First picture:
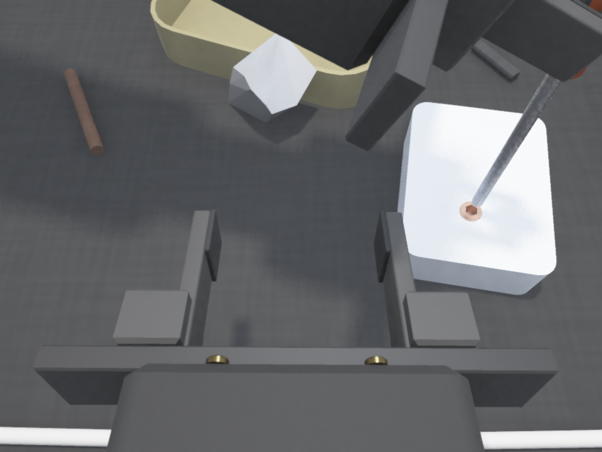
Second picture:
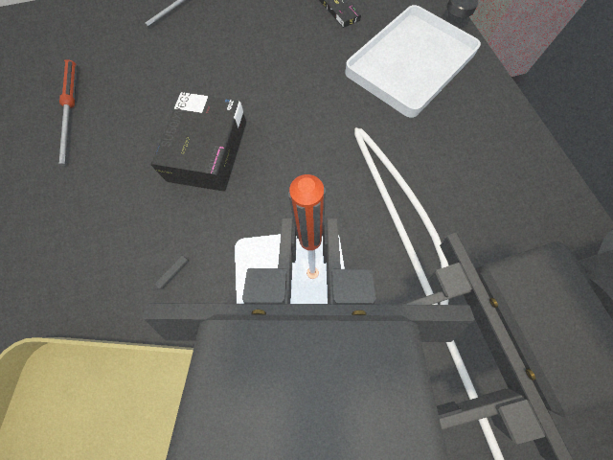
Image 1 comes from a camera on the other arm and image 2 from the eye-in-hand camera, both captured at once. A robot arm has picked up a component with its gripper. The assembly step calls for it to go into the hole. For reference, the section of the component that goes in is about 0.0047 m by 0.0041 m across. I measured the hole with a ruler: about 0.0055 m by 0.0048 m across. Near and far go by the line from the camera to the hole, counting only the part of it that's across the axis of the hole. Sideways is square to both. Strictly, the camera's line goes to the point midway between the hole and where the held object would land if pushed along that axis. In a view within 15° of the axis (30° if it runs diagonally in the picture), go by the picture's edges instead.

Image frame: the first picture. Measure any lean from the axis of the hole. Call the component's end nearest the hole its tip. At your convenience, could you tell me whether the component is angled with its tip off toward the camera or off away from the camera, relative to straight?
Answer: Toward
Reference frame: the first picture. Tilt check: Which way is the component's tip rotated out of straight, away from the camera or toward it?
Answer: The tip is rotated 2° toward the camera.
